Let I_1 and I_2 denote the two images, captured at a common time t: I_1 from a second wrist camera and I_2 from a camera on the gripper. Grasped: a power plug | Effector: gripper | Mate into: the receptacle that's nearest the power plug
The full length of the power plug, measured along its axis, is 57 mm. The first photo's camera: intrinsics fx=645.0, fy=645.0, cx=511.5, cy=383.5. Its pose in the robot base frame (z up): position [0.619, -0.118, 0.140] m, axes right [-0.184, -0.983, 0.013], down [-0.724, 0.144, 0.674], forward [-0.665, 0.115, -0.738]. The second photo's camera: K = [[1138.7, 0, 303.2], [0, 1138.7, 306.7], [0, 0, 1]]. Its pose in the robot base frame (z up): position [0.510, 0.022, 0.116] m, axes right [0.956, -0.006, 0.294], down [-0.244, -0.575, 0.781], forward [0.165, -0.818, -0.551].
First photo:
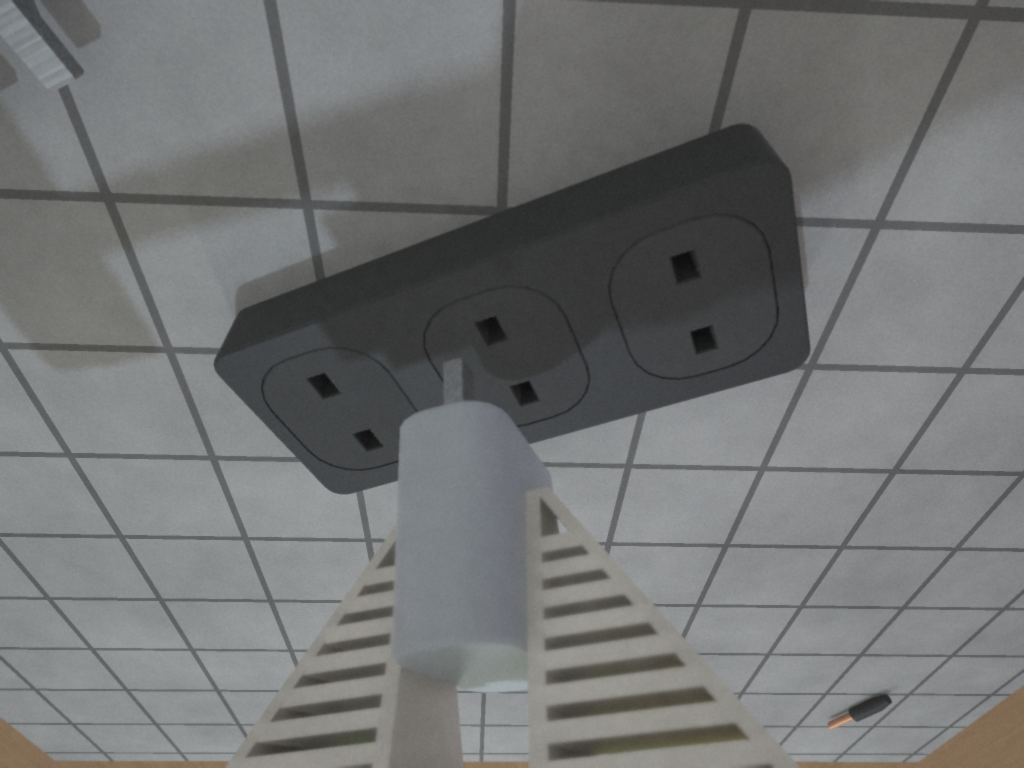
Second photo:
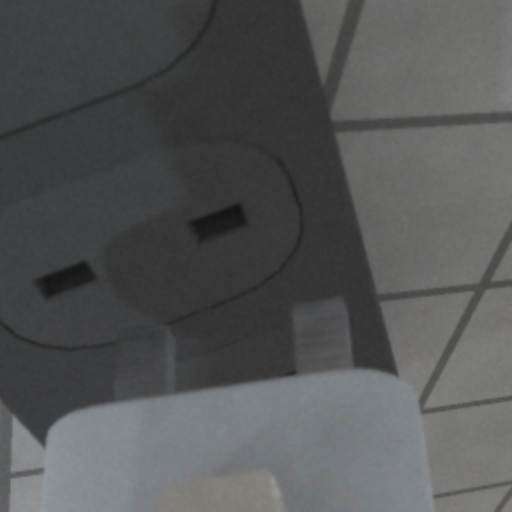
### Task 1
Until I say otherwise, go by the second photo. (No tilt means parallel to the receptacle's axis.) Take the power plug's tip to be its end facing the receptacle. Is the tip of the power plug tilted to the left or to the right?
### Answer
The tip is tilted to the right.
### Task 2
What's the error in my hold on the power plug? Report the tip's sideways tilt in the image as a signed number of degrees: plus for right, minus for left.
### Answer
13°
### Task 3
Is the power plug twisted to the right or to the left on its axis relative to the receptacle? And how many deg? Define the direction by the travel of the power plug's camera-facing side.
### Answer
right, 2°
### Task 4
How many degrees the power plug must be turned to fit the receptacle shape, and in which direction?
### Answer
2° counterclockwise
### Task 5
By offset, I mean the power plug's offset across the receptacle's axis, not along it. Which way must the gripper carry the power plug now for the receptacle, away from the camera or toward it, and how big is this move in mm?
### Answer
Away from the camera, 4.7 mm.
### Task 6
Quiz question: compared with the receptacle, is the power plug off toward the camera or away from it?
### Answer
Toward it
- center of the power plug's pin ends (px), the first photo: (478, 393)
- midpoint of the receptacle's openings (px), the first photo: (508, 363)
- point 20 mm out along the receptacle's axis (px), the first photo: (509, 421)
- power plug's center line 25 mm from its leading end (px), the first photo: (483, 498)
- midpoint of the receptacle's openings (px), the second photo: (143, 253)
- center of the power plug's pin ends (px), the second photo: (232, 319)
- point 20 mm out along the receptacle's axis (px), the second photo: (177, 373)
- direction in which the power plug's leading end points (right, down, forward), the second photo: [-0.07, -0.82, 0.57]
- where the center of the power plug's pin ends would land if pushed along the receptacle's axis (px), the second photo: (197, 213)
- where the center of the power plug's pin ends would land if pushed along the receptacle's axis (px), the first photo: (480, 342)
